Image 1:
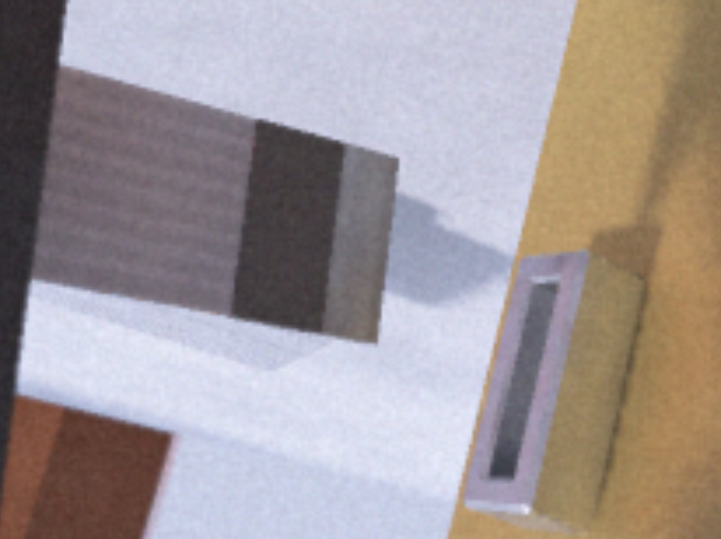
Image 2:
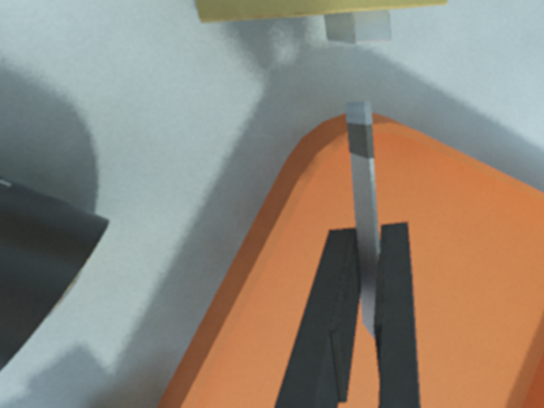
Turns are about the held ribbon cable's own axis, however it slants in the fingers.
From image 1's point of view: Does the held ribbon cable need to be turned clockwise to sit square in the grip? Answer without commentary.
no
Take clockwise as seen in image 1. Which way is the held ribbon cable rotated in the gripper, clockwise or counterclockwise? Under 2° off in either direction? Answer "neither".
clockwise
